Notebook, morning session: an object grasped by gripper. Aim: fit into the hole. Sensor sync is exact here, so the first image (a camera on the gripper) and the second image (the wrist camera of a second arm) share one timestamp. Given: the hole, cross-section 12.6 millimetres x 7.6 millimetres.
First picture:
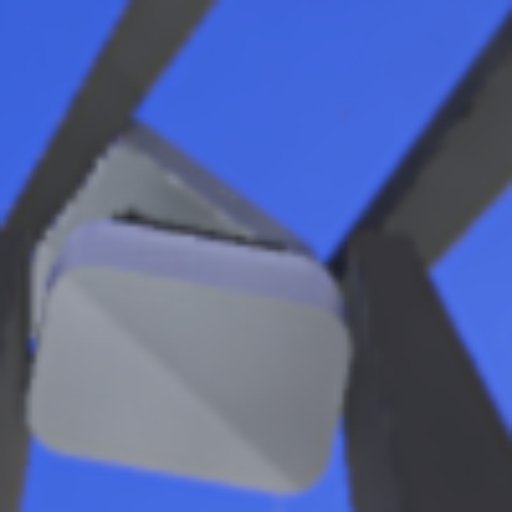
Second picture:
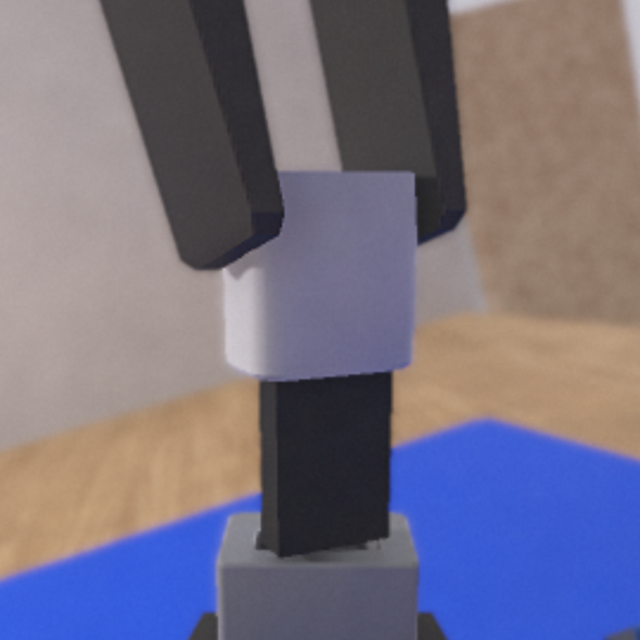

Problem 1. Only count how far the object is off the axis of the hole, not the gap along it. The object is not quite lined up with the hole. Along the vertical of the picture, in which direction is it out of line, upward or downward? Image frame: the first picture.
Upward

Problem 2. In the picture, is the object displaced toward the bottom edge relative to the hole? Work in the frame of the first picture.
No

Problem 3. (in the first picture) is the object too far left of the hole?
no

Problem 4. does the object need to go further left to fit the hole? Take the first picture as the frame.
yes

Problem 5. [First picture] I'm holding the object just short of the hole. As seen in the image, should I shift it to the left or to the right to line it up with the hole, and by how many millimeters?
To the left, 1.3 mm

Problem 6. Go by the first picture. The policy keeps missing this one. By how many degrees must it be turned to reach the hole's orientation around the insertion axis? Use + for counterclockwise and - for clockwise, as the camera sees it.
-26°
